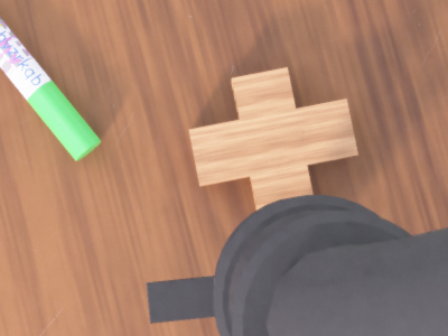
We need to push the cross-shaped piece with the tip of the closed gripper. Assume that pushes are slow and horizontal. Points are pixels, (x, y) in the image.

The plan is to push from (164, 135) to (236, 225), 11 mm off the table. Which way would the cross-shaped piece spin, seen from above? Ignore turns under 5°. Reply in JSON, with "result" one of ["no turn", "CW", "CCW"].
{"result": "CCW"}
